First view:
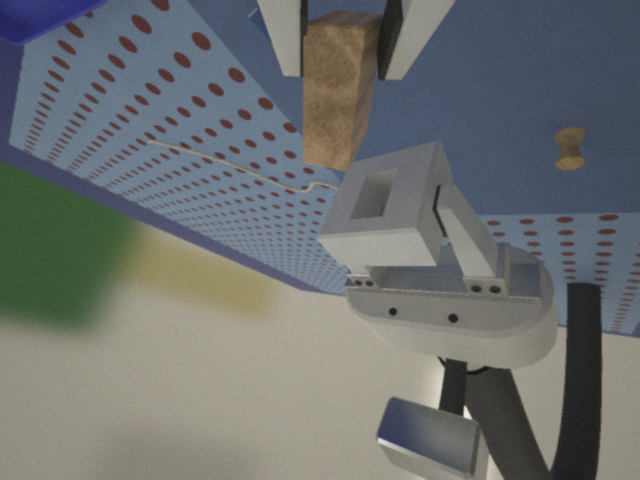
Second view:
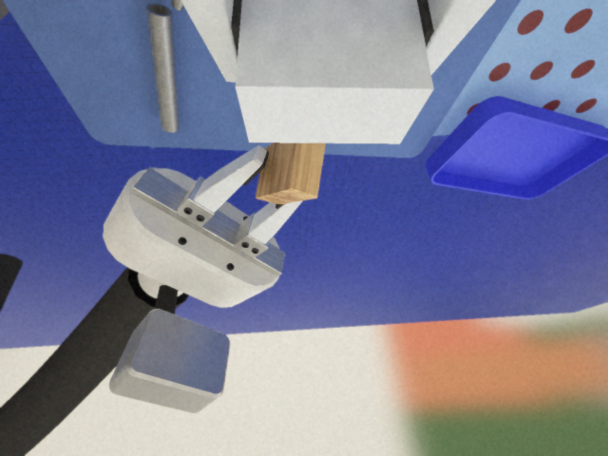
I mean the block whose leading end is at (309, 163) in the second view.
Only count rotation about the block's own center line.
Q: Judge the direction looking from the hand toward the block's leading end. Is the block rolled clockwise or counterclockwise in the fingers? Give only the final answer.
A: clockwise
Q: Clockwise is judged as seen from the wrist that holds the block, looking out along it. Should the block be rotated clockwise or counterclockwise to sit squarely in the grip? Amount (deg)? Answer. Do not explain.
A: counterclockwise, 20 degrees
